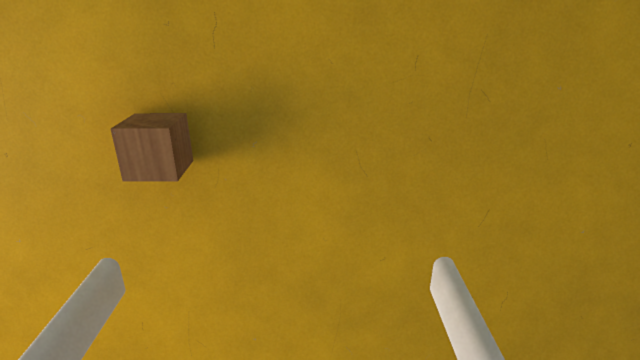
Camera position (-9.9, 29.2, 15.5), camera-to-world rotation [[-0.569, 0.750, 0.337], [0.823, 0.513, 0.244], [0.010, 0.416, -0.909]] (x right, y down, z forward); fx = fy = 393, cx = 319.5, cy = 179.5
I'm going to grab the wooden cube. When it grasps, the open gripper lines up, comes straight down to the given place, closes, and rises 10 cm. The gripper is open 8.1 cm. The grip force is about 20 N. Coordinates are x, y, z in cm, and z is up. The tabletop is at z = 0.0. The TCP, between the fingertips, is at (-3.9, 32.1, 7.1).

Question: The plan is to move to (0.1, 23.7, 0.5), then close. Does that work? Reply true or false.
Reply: false

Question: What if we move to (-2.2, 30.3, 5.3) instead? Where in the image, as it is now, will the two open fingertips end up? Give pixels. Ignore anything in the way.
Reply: (70, 249) and (334, 248)

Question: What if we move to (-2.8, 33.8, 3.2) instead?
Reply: (201, 249) and (417, 249)

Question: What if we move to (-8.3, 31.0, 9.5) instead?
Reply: (100, 160) and (595, 160)

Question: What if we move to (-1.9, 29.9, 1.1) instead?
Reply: (118, 190) and (318, 189)
